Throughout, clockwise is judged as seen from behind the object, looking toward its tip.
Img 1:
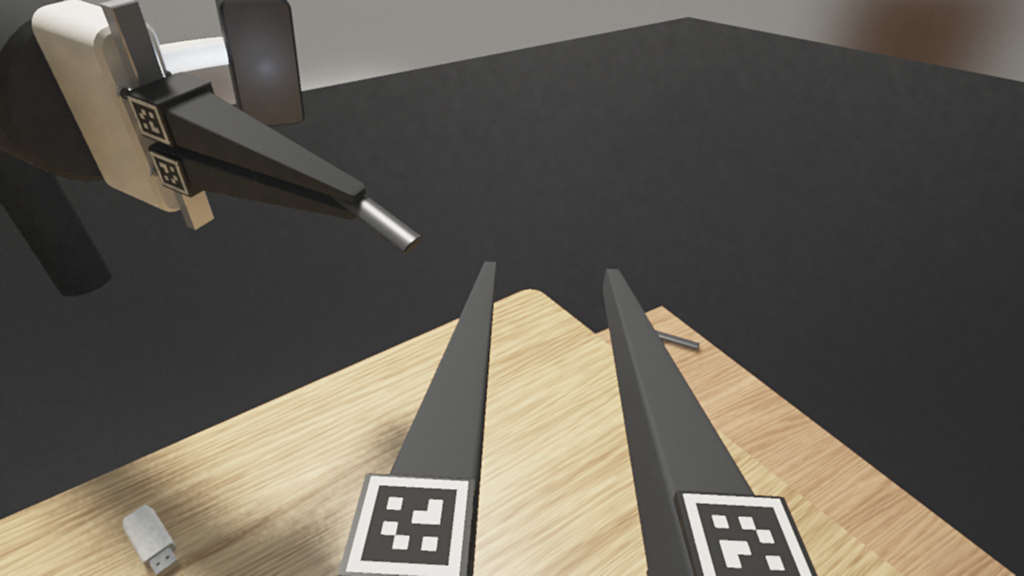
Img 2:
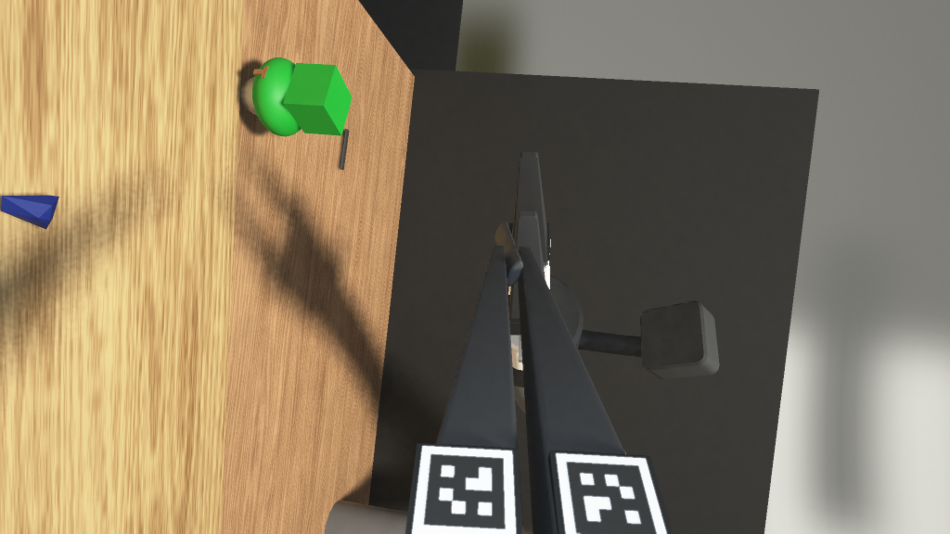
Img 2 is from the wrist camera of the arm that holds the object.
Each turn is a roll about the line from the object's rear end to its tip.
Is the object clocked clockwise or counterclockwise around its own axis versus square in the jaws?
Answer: clockwise

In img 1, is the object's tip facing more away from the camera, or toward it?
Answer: toward
